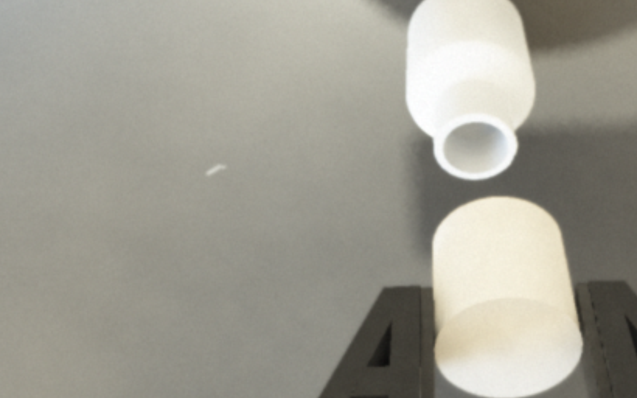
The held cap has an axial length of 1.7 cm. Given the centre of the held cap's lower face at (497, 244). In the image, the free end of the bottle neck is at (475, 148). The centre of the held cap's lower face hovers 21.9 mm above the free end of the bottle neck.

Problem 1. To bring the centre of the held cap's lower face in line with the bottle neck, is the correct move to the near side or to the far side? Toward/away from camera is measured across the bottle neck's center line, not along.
far side
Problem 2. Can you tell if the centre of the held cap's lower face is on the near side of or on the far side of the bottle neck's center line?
near side
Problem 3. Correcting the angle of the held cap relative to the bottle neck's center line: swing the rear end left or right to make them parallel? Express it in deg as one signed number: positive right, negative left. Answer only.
0.0
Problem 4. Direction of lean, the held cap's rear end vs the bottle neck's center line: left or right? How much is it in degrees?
0.0 deg
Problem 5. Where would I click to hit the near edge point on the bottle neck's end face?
(472, 115)
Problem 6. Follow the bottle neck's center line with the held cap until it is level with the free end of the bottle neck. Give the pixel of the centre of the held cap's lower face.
(486, 143)
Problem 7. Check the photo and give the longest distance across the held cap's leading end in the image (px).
128 px
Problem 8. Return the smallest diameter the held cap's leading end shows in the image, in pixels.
94 px
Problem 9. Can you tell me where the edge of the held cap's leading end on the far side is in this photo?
(501, 289)
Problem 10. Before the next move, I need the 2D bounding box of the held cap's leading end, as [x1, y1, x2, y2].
[433, 196, 561, 290]
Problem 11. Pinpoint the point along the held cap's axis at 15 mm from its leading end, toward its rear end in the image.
(507, 336)
